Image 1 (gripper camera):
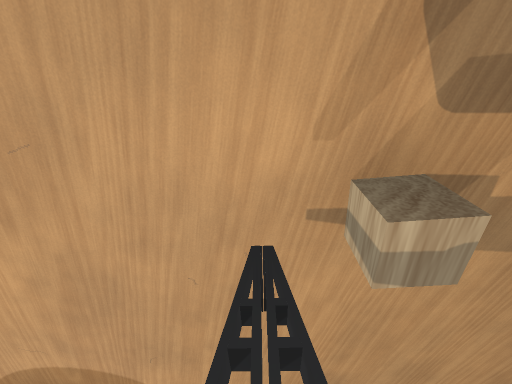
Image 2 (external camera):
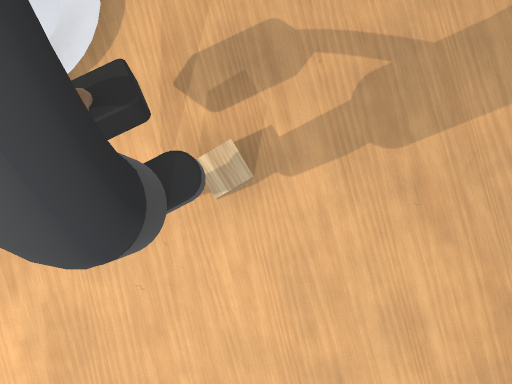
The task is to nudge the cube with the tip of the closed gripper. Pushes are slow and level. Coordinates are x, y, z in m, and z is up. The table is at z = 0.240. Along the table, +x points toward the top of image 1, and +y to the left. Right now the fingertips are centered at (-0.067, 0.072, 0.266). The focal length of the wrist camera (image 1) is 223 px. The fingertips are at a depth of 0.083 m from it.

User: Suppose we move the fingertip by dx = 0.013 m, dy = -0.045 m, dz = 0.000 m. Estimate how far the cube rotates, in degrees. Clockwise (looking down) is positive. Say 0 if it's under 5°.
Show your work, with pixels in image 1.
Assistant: The push goes from (262, 251) to (393, 223).
In image 1, it goes mostly right.
The center of mass is at (400, 228). Projected to the push's height, it's at (416, 246).
The push's line passes above the center of mass.
Pushing right, above the center of mass, turns it clockwise.
Answer: 19
